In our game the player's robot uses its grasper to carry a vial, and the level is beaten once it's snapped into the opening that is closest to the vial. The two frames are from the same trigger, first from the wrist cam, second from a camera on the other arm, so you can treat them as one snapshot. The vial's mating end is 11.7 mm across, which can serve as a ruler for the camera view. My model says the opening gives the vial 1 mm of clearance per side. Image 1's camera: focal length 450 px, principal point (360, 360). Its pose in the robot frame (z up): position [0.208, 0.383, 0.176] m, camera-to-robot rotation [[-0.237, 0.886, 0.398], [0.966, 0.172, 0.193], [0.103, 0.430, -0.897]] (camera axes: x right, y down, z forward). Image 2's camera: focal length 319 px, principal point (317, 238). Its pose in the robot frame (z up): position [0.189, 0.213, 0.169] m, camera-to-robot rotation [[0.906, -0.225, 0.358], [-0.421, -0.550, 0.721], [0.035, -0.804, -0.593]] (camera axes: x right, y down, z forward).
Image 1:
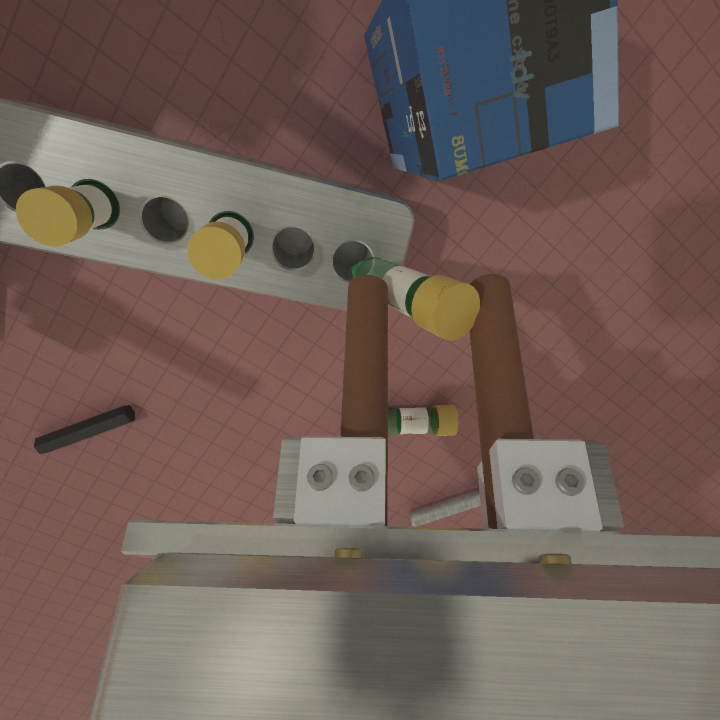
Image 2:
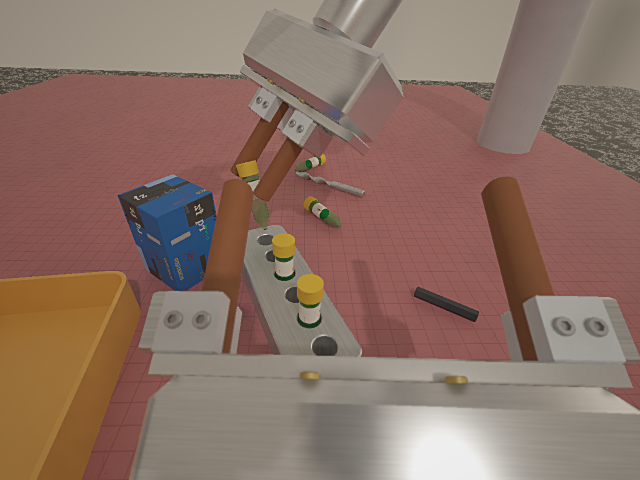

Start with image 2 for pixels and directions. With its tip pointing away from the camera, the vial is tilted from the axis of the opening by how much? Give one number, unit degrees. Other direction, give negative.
-21

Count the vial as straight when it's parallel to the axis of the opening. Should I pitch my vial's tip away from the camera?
Yes.

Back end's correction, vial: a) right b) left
a
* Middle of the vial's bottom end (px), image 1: (355, 269)
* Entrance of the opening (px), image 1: (352, 261)
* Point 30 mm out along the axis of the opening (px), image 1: (362, 286)
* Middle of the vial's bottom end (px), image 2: (265, 229)
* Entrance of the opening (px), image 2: (266, 239)
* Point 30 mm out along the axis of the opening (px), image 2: (263, 205)
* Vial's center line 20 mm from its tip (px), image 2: (257, 203)
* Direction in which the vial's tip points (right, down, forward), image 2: [0.23, 0.93, 0.30]
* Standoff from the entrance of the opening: 9.4 mm
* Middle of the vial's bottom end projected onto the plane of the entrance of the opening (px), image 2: (266, 239)
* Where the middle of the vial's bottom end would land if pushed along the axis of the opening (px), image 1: (352, 262)
